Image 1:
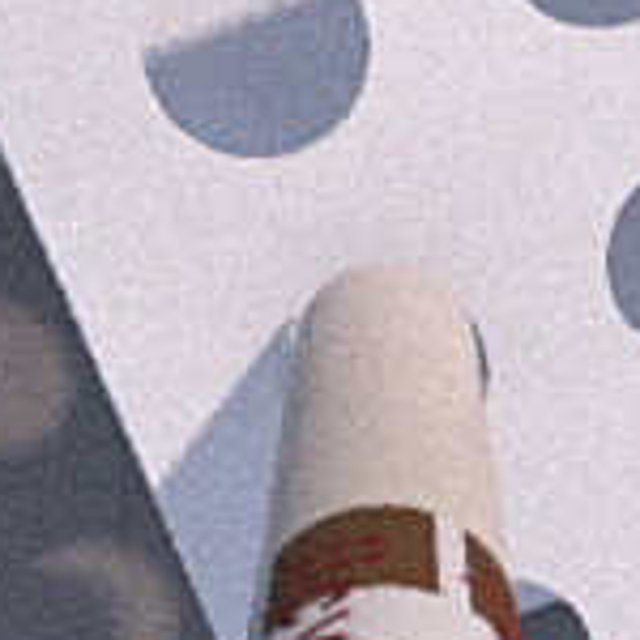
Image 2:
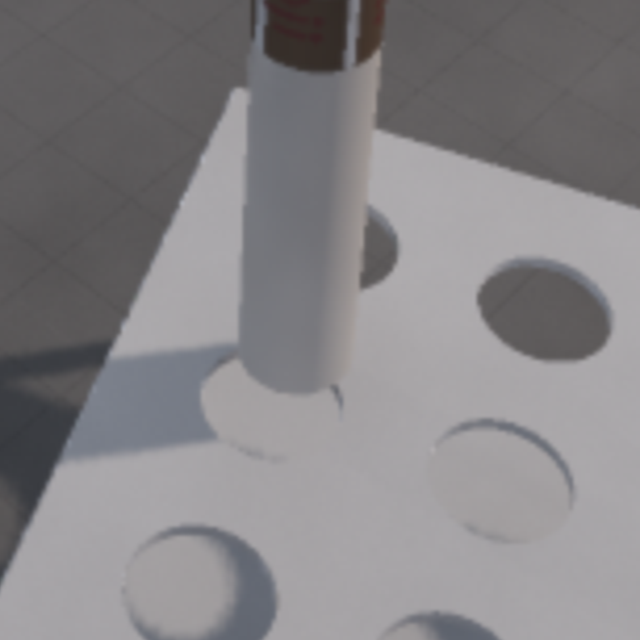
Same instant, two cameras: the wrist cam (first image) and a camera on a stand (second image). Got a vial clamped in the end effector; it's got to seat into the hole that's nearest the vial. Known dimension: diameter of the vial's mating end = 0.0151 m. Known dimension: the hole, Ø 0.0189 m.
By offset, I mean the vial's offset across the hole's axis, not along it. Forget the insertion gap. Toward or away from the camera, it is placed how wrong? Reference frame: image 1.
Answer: Too much toward the camera
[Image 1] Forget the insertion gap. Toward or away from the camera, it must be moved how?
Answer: Away from the camera
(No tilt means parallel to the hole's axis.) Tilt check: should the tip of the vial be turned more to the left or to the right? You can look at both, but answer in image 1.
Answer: left
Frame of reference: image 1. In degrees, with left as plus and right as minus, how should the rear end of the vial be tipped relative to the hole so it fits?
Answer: -6°
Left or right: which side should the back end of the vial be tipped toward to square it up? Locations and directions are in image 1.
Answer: Right
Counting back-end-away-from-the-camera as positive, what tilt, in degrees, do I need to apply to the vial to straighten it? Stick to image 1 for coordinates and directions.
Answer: 2 degrees
